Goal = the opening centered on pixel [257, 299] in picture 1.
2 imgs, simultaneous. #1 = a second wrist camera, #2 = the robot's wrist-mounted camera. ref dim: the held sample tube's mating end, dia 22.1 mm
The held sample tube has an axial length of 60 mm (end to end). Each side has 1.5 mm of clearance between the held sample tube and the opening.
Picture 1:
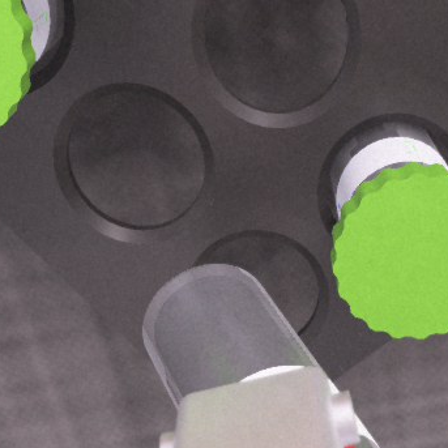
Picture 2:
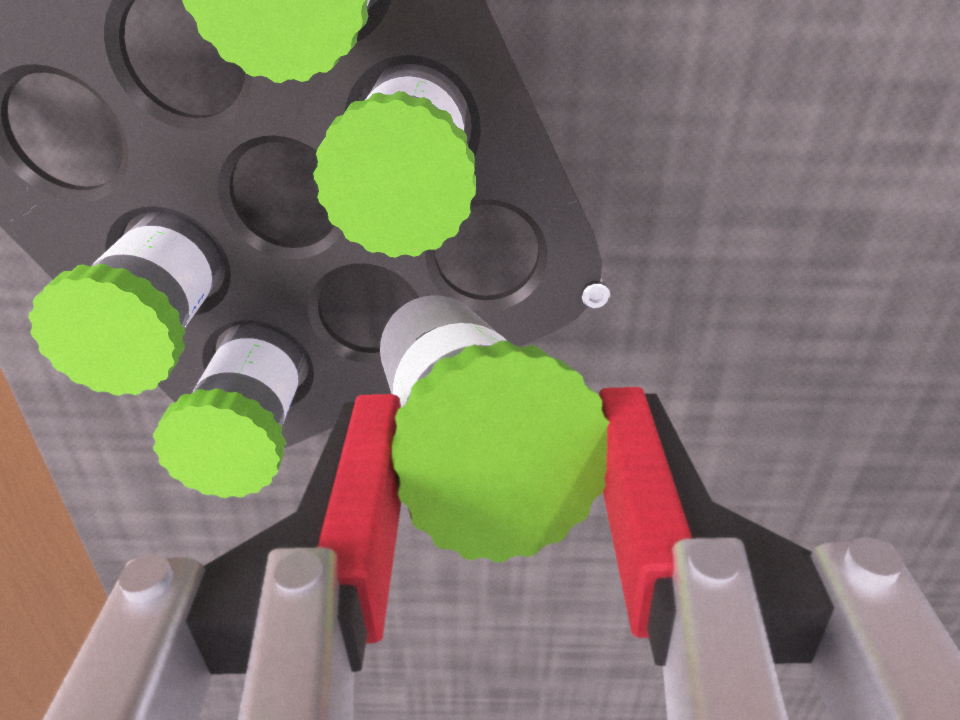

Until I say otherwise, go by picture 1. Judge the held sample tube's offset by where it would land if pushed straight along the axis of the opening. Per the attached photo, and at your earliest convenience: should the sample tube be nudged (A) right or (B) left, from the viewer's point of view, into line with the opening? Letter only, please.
A
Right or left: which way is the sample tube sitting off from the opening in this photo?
left
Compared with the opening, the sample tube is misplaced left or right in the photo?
Left
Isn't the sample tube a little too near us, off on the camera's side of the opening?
Yes
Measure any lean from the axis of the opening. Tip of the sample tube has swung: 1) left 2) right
1
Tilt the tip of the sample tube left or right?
Right
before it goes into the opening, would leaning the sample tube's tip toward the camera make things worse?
yes
